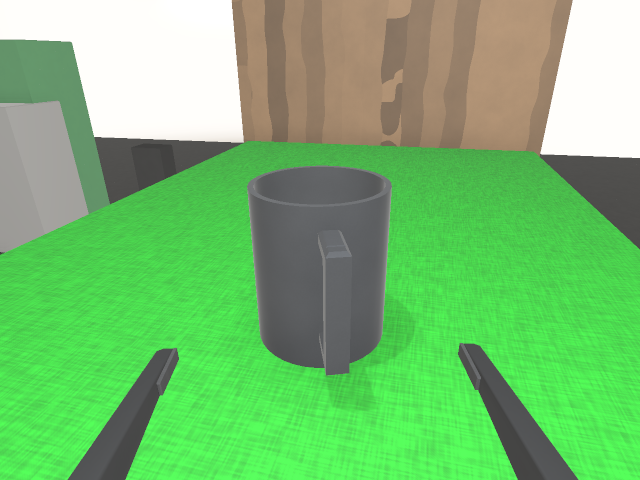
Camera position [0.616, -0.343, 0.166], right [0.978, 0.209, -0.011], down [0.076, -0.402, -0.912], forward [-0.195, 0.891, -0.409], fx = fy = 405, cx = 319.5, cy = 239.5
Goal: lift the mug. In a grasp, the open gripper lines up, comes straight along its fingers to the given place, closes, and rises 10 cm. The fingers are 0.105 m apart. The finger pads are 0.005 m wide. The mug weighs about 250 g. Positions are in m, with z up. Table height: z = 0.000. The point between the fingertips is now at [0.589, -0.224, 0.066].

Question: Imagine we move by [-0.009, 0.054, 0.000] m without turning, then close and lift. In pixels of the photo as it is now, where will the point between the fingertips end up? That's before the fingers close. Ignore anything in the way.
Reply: [323, 278]

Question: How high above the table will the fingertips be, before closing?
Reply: 0.065 m

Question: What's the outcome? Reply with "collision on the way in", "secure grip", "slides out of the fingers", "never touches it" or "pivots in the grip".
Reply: secure grip

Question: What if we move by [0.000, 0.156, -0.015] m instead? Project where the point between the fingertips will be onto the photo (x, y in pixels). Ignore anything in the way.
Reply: [364, 229]

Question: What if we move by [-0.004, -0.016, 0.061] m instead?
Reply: [290, 209]

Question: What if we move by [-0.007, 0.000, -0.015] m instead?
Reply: [303, 379]

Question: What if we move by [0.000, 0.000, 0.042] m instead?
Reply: [317, 250]

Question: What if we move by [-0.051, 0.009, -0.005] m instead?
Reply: [204, 329]

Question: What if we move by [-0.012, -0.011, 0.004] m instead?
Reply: [277, 356]

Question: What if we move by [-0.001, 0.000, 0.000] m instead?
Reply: [316, 350]

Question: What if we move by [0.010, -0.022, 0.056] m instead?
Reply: [335, 241]
